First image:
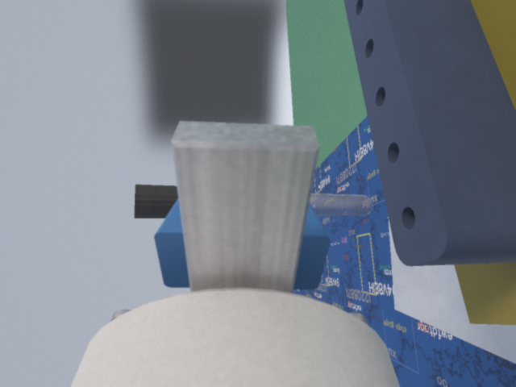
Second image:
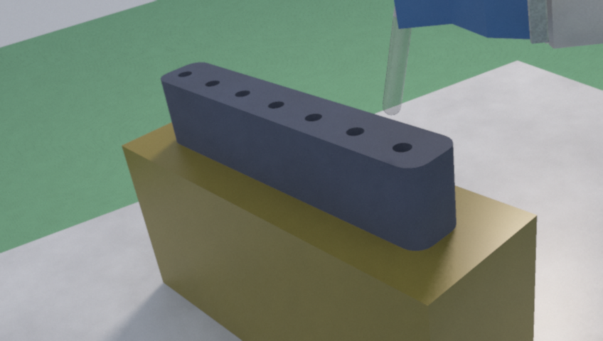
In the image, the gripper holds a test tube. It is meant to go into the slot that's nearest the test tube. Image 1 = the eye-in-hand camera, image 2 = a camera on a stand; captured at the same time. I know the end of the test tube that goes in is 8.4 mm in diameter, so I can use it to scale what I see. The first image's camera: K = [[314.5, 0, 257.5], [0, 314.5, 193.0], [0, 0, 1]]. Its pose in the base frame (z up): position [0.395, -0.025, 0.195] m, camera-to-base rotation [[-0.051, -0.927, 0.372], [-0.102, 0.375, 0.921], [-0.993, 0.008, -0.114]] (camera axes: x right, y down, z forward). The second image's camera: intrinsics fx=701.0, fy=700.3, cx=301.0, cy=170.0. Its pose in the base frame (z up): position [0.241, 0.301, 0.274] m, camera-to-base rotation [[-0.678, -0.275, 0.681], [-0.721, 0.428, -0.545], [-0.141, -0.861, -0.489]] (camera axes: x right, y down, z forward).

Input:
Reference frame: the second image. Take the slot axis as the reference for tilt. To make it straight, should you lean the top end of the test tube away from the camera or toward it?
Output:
toward
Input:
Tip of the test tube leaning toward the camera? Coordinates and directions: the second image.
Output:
Yes
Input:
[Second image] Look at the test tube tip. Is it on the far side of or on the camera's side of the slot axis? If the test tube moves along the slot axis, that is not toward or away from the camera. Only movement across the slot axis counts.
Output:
far side
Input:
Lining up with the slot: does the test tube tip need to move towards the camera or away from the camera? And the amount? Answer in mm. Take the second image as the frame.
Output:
3.7 mm towards
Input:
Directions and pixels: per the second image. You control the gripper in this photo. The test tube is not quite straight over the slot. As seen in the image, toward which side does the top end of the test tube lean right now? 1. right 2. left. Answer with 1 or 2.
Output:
1
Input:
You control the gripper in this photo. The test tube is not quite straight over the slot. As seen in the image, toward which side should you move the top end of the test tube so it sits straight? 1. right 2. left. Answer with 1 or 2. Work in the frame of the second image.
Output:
2
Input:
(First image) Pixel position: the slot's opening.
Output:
(408, 217)
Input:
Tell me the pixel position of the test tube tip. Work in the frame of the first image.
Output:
(369, 205)
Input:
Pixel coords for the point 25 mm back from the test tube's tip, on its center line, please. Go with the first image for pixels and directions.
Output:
(316, 204)
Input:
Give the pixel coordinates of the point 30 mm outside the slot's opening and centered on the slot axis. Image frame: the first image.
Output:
(336, 219)
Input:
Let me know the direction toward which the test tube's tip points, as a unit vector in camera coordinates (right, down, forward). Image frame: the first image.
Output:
[0.94, 0.03, 0.35]
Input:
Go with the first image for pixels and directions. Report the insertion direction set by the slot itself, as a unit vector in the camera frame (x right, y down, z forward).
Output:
[0.99, -0.01, 0.11]
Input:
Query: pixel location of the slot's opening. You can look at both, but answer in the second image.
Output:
(402, 147)
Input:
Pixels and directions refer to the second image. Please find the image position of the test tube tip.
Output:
(390, 114)
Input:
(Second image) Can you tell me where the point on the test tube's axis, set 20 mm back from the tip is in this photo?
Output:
(396, 71)
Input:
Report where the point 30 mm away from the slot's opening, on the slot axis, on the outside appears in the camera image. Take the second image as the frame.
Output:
(397, 86)
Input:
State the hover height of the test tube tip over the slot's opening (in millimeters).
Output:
15.2
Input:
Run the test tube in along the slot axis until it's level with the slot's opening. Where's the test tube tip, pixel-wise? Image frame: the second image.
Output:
(393, 144)
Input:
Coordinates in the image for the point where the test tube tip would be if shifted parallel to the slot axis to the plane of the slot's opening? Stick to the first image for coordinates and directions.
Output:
(405, 205)
